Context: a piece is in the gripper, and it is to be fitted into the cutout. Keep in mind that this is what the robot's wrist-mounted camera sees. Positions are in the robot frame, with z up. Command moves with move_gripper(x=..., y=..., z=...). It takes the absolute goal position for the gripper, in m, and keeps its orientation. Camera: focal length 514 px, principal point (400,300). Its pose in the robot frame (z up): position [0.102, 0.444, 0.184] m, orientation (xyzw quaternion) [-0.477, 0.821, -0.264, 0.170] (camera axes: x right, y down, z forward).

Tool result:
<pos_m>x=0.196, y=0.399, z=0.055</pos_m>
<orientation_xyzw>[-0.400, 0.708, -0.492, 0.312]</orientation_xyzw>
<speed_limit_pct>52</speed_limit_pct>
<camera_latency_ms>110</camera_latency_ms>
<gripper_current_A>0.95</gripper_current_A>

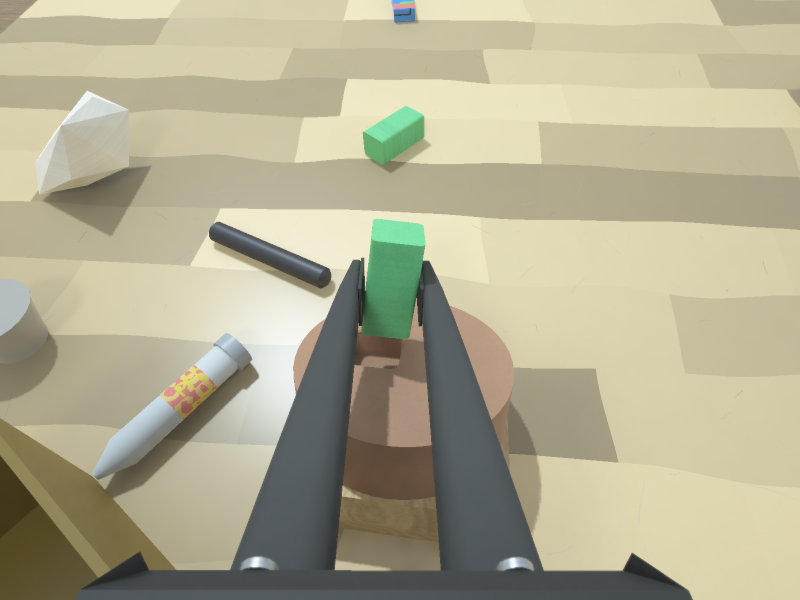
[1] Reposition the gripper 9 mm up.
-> move_gripper(x=0.196, y=0.399, z=0.064)

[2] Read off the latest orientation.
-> [-0.400, 0.708, -0.492, 0.312]

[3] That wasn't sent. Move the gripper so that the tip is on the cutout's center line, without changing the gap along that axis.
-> move_gripper(x=0.198, y=0.402, z=0.055)
